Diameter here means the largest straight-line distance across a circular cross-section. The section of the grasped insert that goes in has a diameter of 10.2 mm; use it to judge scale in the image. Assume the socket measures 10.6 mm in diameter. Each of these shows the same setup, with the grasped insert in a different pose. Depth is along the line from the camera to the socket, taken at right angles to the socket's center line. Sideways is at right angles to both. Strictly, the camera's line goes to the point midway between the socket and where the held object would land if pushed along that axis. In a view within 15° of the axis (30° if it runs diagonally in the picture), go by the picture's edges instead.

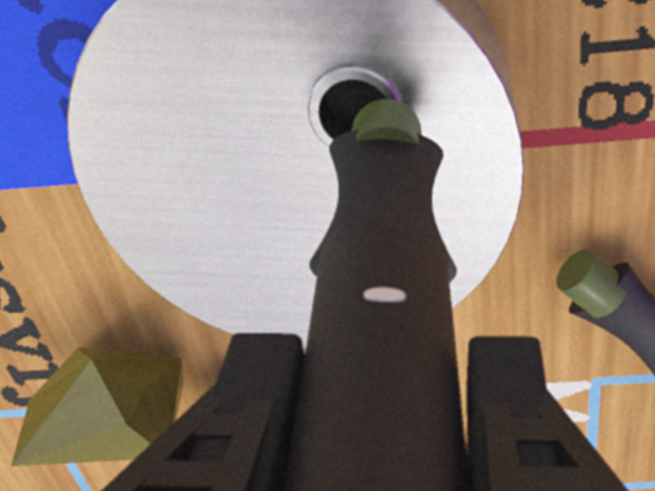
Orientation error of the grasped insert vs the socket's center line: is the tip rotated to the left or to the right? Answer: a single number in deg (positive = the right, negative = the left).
-2
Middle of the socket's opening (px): (354, 114)

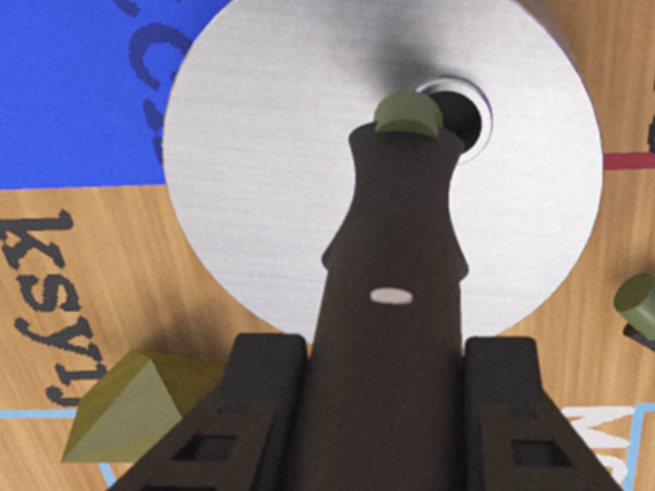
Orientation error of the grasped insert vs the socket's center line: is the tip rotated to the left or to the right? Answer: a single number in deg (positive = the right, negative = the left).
-1
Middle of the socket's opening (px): (446, 125)

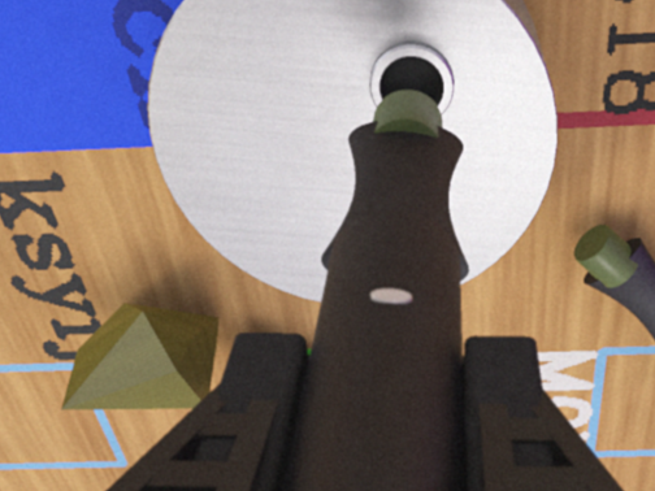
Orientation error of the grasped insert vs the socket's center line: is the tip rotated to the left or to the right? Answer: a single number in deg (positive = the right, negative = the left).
0
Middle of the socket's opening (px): (411, 88)

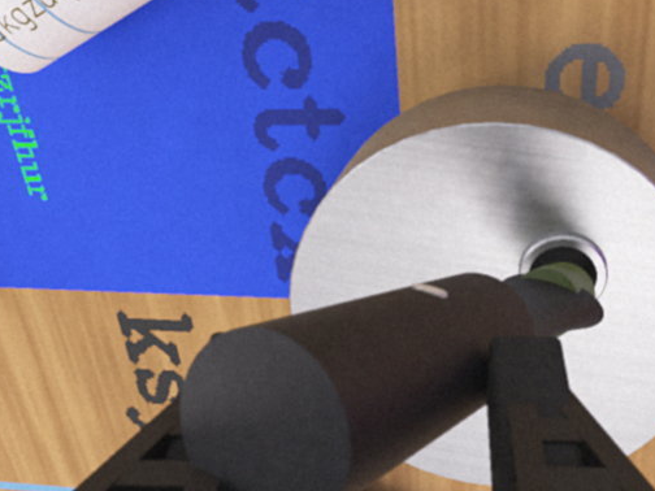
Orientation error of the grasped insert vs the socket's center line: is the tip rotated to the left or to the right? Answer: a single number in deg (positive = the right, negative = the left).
16
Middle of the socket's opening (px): (562, 277)

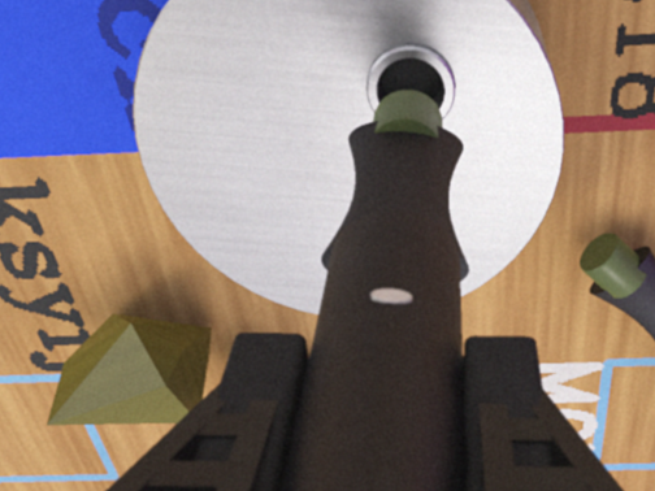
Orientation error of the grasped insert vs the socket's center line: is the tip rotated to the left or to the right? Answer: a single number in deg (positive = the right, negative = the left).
0
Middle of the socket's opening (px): (410, 91)

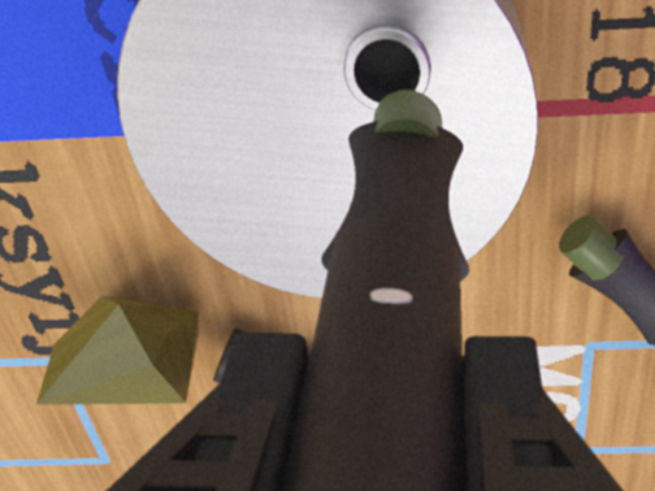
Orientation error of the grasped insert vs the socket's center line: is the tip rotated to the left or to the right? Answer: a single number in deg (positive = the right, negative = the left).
0
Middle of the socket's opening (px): (387, 72)

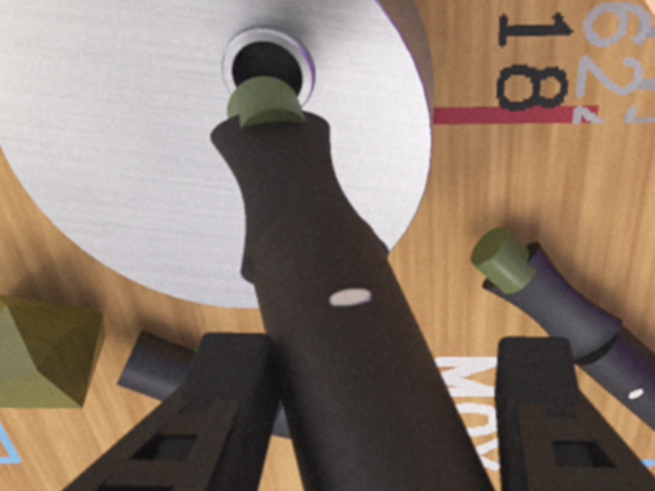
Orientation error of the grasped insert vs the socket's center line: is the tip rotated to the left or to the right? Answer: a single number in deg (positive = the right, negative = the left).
-18
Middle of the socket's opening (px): (267, 76)

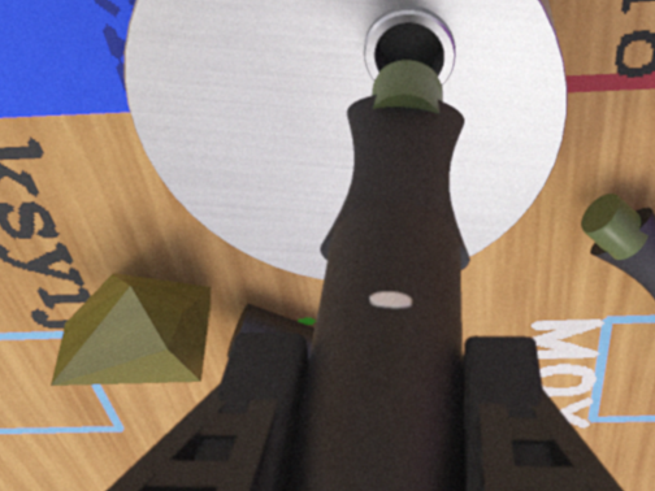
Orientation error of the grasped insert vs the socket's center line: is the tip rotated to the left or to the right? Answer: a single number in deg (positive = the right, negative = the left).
0
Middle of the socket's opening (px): (409, 57)
